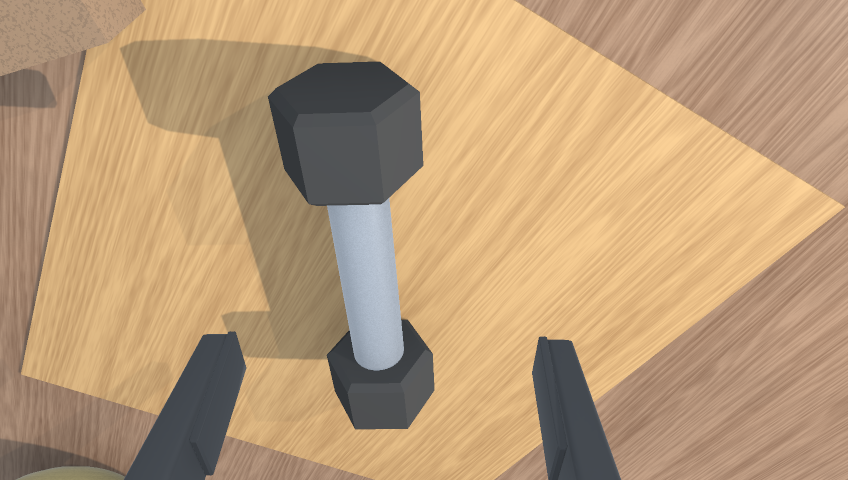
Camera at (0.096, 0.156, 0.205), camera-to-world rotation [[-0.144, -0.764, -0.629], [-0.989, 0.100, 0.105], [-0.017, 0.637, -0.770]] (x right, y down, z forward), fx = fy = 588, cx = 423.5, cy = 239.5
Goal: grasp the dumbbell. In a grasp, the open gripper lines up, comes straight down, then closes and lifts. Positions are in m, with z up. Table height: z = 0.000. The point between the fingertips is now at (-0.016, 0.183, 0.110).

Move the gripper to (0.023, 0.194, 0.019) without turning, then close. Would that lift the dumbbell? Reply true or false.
false
